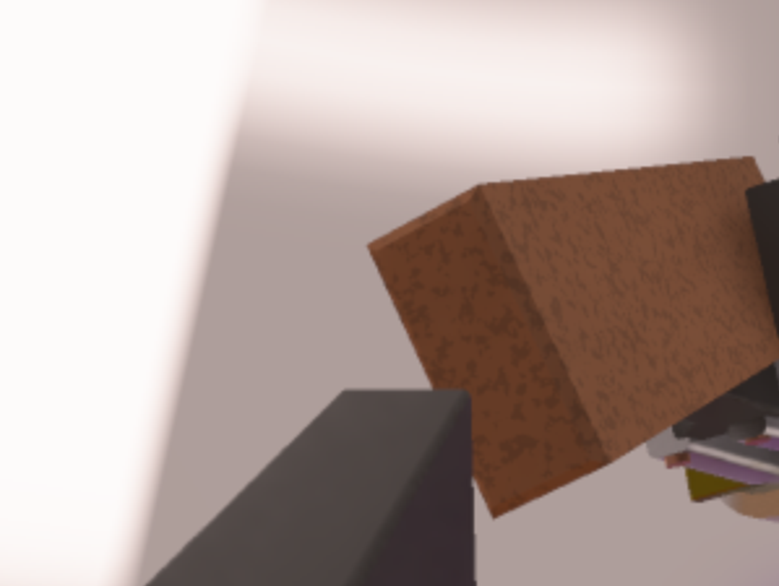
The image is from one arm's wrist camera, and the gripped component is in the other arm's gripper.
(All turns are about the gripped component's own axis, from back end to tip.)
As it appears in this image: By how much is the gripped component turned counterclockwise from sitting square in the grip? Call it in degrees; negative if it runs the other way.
9

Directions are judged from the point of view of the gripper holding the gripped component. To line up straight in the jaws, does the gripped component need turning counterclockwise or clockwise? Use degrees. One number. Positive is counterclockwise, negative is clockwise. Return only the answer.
9

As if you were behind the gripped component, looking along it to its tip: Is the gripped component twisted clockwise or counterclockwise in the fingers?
clockwise

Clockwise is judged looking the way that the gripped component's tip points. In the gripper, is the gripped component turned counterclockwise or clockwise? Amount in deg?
9° clockwise
